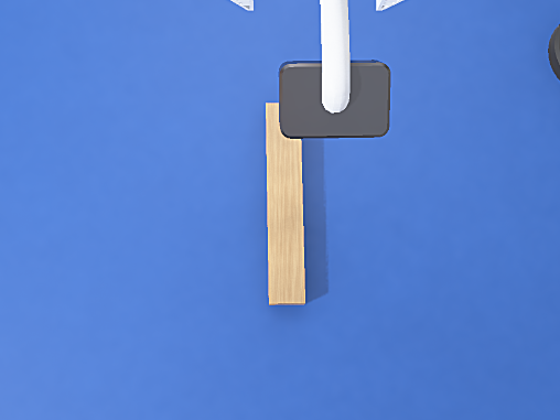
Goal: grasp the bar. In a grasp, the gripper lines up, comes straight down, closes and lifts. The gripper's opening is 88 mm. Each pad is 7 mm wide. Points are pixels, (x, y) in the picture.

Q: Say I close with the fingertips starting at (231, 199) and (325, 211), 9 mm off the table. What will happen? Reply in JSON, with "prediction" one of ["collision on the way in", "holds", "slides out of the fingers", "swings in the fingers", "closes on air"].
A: {"prediction": "holds"}
